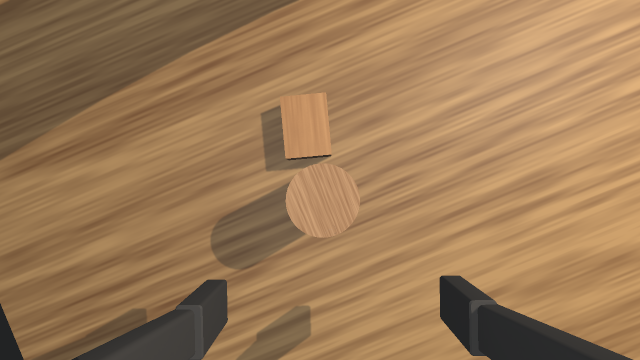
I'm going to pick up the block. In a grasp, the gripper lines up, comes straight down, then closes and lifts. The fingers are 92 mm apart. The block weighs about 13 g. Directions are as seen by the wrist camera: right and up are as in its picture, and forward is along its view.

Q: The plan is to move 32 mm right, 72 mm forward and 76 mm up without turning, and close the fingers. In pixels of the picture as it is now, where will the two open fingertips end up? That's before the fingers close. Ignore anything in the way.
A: (308, 145) and (445, 142)

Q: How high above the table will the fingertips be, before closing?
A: 10 mm

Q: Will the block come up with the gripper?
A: No

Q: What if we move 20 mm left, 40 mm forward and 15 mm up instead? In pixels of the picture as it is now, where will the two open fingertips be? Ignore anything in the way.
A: (214, 247) and (377, 244)

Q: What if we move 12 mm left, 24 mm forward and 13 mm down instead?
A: (217, 306) and (396, 303)

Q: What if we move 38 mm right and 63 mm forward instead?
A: (316, 262) and (460, 259)

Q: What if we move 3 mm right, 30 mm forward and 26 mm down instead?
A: (250, 327) and (423, 324)

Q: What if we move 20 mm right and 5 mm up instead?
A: (273, 289) and (485, 286)

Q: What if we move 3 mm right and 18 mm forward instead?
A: (244, 286) and (430, 283)

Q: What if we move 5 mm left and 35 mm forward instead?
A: (237, 275) and (404, 272)

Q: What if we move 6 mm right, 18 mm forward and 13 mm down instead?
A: (251, 312) and (438, 309)
